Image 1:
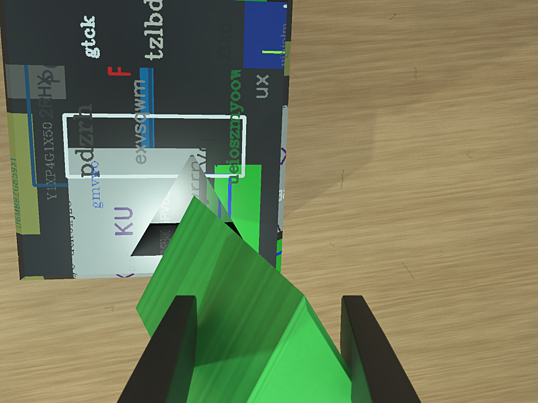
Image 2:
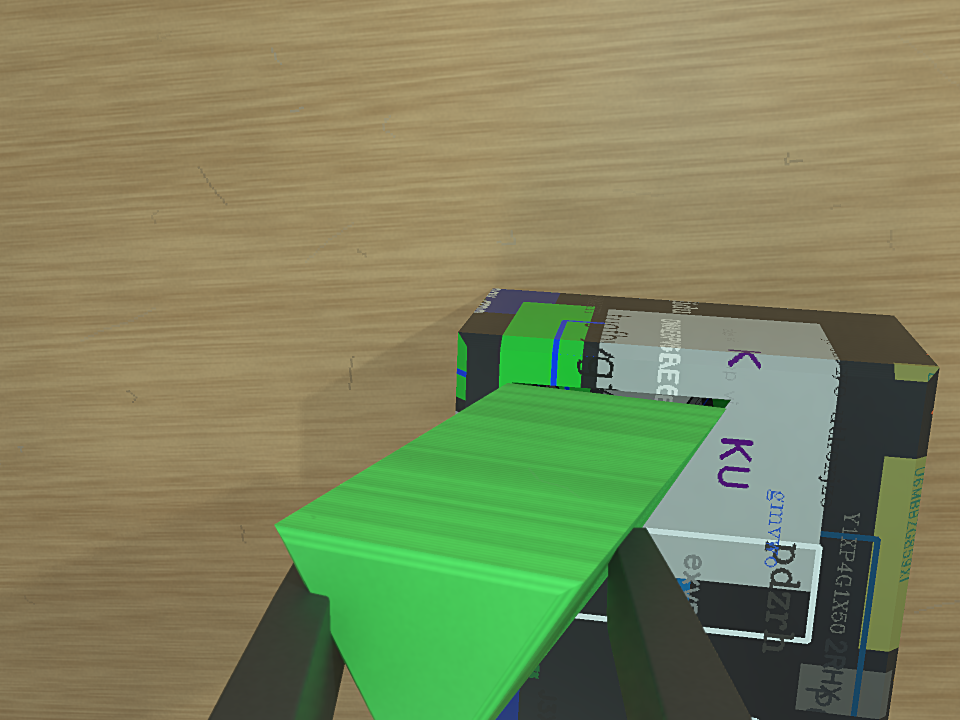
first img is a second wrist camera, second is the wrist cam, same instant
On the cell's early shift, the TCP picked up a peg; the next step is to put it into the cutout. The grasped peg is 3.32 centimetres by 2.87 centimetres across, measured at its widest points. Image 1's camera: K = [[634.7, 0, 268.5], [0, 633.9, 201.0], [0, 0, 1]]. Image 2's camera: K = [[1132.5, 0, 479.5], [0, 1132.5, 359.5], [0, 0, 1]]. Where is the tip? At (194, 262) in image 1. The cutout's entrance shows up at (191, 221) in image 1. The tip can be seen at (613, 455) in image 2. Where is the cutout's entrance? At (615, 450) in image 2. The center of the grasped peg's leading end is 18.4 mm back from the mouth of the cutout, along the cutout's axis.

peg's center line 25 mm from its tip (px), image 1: (226, 301)
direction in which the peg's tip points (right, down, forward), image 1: [-0.40, -0.28, 0.87]
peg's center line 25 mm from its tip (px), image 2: (555, 511)
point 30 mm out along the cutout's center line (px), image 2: (605, 520)
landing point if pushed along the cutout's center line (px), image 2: (618, 418)
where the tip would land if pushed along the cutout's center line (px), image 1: (191, 239)

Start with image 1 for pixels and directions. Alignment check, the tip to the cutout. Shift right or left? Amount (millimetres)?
0.9 mm right

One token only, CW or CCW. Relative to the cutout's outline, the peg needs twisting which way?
CW

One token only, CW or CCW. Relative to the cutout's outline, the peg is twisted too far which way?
CCW

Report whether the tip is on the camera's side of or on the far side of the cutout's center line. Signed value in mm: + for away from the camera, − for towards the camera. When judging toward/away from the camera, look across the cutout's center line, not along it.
5.5

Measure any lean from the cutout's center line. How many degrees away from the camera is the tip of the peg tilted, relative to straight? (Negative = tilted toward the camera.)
-2.7°

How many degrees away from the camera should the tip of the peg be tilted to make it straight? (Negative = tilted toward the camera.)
2.7°

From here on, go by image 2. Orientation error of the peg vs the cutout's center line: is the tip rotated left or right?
right

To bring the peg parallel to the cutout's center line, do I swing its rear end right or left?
right
